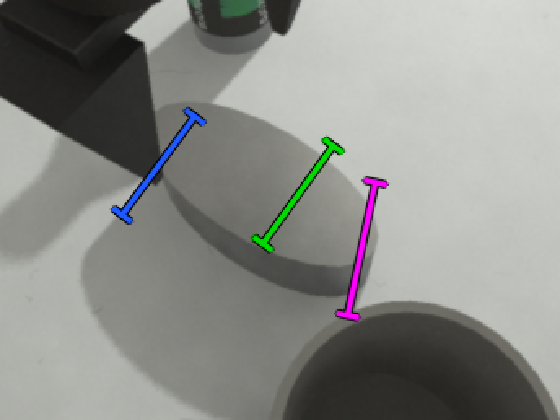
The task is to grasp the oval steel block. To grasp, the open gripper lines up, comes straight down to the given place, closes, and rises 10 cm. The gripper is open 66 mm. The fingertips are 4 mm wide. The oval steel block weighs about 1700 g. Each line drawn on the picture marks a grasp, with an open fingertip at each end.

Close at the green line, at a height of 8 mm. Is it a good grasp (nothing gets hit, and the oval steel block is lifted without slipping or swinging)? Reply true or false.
false
